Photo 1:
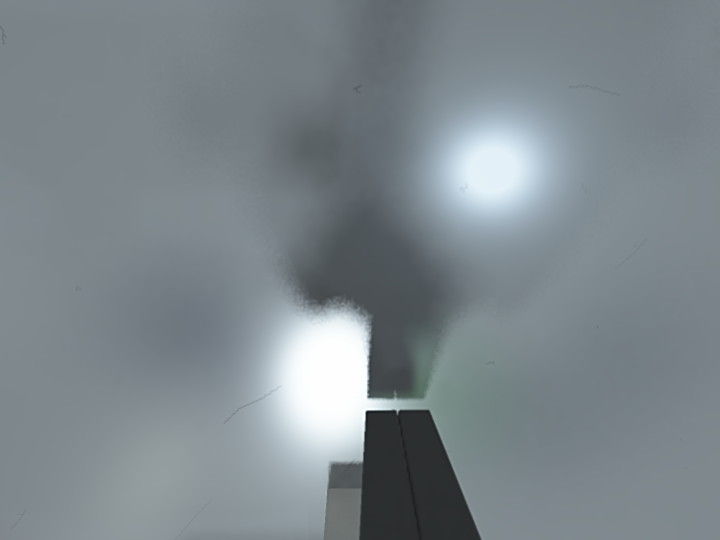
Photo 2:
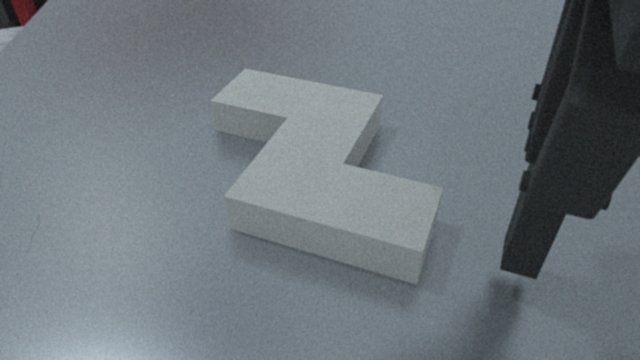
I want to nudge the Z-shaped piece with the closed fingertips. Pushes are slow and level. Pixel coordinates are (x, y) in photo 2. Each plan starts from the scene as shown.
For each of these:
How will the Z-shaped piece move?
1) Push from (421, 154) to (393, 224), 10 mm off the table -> It slides, and turns clockwise by about 20° (seen from above).
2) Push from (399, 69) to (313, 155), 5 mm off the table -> It slides along with almost no turn.
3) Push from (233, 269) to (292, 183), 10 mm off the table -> It slides along with almost no turn.
